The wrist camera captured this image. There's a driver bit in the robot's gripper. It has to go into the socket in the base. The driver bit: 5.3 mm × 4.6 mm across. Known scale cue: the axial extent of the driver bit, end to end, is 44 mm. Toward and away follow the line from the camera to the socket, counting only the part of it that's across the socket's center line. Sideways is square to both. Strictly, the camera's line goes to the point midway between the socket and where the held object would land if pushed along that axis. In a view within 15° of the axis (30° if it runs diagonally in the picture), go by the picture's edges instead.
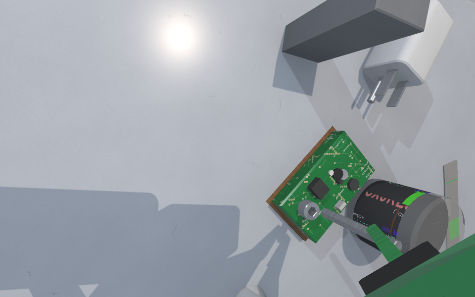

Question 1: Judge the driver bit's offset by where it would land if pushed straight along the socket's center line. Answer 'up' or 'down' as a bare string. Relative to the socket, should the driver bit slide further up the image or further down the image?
down
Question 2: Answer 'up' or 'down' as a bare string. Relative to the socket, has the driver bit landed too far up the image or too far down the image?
up
